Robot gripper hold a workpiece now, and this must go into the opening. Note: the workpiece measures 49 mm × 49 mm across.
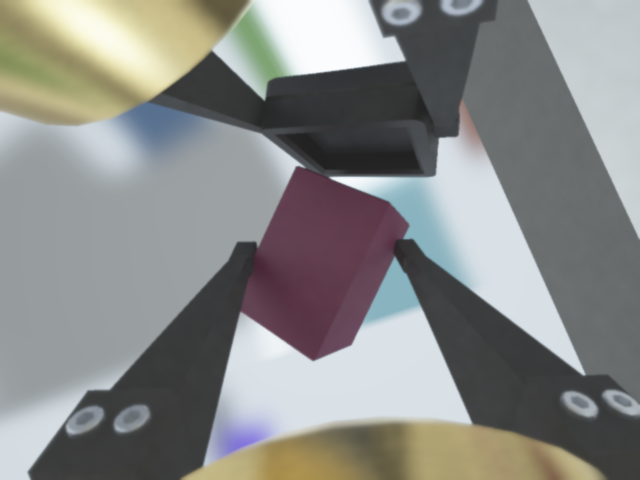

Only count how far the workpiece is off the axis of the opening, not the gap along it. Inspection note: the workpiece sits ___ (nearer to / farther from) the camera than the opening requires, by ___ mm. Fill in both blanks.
Farther from, 9.5 mm
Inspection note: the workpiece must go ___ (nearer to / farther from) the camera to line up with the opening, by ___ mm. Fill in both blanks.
Nearer to, 9.5 mm
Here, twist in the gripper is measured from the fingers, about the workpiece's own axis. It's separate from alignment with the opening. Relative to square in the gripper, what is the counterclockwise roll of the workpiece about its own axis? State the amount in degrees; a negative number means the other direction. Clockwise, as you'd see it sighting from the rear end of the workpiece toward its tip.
29
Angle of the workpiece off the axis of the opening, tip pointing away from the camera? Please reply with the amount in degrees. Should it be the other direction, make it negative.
-6
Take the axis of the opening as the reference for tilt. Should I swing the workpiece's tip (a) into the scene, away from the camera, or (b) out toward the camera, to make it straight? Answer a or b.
a
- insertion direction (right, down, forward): [0.11, -0.99, 0.09]
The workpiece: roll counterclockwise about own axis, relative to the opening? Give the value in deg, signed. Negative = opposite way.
2
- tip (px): (357, 196)
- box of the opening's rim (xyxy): [280, 129, 420, 173]
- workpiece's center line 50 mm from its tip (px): (314, 285)
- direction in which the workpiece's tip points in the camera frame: [0.43, -0.90, -0.05]
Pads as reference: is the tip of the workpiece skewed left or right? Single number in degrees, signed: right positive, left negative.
26
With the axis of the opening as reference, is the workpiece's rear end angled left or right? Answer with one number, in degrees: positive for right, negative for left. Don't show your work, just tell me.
-19
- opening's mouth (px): (356, 156)
